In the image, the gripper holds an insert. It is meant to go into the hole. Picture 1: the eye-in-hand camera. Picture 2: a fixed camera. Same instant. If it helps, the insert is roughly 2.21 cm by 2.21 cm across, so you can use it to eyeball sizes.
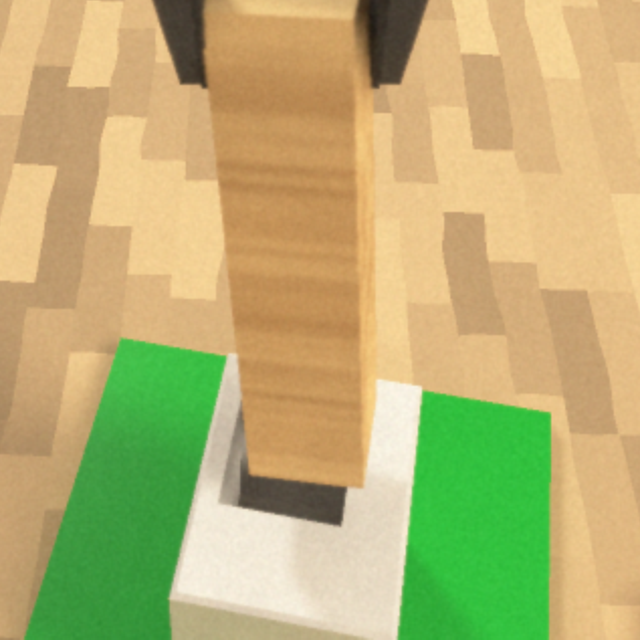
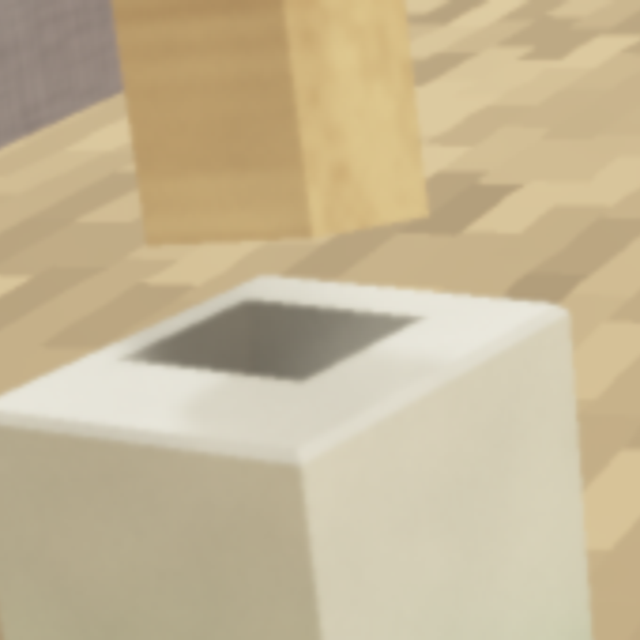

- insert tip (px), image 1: [315, 434]
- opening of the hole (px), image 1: [289, 457]
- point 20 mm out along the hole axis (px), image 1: [293, 406]
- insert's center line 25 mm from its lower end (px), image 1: [310, 347]
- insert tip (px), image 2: [289, 230]
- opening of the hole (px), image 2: [273, 338]
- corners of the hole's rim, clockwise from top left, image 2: [115, 360], [246, 298], [427, 317], [302, 382]
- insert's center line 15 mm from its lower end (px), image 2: [271, 88]
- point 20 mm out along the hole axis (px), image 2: [251, 159]
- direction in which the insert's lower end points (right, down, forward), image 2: [0.09, 0.95, 0.31]
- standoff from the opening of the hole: 12.8 mm
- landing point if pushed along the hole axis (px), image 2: [303, 345]
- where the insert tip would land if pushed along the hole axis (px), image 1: [311, 466]
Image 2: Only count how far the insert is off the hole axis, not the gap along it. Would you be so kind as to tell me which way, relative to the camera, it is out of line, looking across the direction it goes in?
Toward the camera
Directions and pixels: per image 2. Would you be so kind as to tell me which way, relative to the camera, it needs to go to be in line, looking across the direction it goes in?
Away from the camera
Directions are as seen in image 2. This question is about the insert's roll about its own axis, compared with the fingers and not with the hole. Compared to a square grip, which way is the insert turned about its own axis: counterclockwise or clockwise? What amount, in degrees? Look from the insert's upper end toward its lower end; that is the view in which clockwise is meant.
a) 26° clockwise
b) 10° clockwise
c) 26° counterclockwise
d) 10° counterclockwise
b
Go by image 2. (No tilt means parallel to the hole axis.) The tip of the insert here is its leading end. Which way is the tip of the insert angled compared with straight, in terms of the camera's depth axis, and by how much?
Toward the camera, 10°
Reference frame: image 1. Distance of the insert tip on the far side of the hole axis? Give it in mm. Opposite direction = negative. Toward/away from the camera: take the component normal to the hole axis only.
-1.4
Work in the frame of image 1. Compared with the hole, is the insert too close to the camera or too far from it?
Too close
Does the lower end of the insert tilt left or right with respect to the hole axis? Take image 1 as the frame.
right
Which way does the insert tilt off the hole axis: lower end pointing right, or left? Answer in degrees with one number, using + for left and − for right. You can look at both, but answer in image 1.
-6
